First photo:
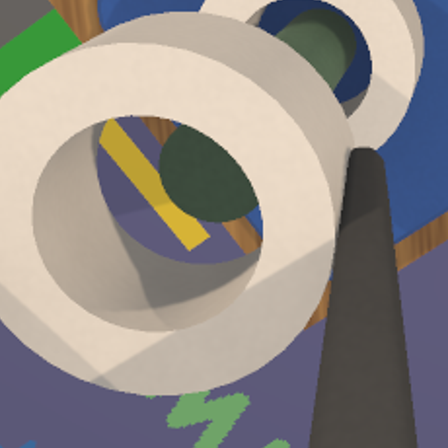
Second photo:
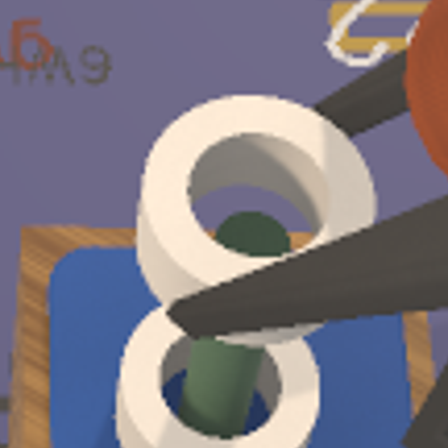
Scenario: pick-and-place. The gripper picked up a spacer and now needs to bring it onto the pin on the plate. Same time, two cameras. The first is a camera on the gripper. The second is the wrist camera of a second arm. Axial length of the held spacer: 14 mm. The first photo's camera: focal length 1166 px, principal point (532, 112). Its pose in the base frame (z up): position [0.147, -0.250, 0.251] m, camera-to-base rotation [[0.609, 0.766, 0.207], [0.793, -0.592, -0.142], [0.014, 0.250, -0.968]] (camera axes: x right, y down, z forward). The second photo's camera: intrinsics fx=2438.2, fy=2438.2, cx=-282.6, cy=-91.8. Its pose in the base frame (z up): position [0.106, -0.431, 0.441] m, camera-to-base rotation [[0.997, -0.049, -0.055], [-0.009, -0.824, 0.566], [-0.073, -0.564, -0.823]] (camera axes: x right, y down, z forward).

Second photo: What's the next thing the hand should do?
It's lined up and straight, so guide it straight on.
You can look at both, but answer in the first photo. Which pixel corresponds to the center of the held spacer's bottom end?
(196, 171)
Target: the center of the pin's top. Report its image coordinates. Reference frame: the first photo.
(214, 170)
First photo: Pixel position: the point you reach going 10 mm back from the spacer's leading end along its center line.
(163, 209)
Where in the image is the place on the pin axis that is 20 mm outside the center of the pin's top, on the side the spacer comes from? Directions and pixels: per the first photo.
(144, 253)
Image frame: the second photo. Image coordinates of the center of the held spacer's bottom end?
(246, 245)
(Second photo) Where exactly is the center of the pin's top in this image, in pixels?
(252, 244)
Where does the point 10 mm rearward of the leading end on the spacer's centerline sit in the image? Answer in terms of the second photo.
(255, 209)
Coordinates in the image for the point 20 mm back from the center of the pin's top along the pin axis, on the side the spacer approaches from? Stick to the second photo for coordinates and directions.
(270, 171)
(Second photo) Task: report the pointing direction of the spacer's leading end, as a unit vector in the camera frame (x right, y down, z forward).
[0.07, 0.56, 0.82]
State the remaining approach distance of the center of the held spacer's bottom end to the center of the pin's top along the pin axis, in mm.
1 mm
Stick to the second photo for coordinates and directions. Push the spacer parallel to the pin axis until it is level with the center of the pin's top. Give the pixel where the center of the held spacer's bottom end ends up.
(245, 249)
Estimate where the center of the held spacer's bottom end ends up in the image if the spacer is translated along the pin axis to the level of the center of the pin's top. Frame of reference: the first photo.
(201, 166)
